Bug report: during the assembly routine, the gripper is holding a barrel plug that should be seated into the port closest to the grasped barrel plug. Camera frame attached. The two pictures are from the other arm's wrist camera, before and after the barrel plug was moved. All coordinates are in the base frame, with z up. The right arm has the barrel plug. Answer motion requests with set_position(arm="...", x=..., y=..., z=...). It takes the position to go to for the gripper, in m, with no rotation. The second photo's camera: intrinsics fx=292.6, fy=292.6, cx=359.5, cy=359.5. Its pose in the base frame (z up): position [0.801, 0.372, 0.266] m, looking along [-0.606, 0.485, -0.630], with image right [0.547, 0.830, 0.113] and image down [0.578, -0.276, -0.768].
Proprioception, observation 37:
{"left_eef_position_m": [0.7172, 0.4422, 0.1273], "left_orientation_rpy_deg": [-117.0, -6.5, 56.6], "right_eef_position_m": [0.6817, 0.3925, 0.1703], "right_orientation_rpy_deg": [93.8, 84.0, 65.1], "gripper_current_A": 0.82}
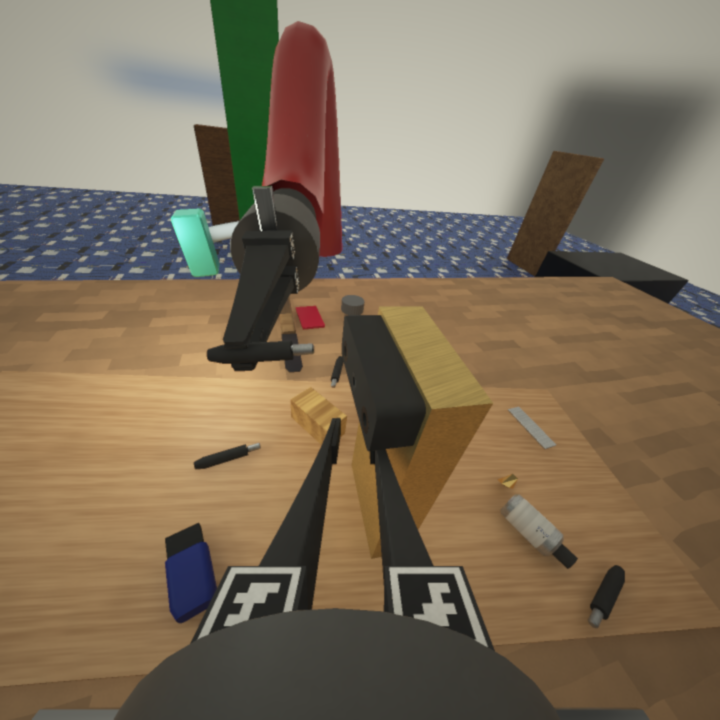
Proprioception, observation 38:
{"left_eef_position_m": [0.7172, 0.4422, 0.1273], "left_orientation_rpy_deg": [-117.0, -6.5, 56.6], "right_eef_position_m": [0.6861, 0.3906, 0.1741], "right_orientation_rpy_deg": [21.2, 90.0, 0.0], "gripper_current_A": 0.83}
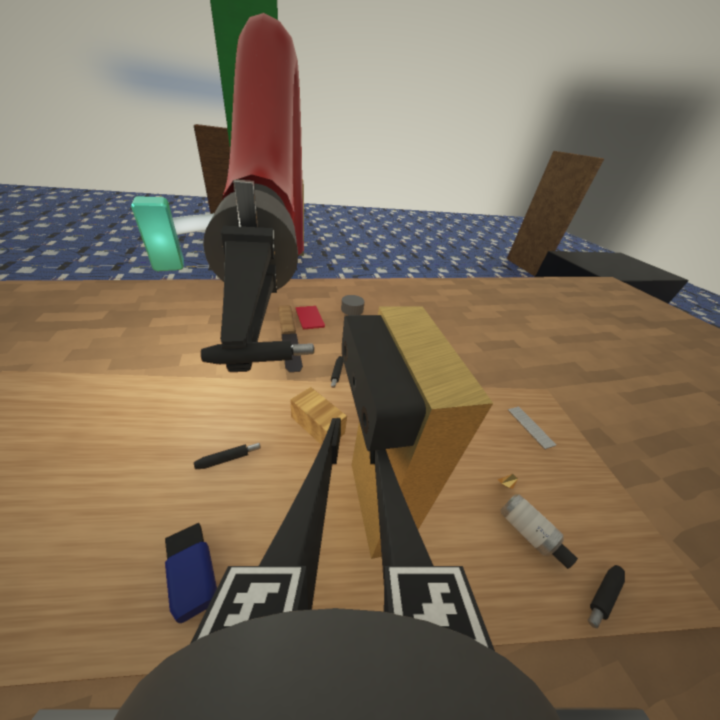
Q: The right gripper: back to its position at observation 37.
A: set_position(arm="right", x=0.6817, y=0.3925, z=0.1703)
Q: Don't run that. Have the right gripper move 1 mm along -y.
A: set_position(arm="right", x=0.6861, y=0.3896, z=0.1741)
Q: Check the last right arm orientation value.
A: [21.2, 90.0, 0.0]
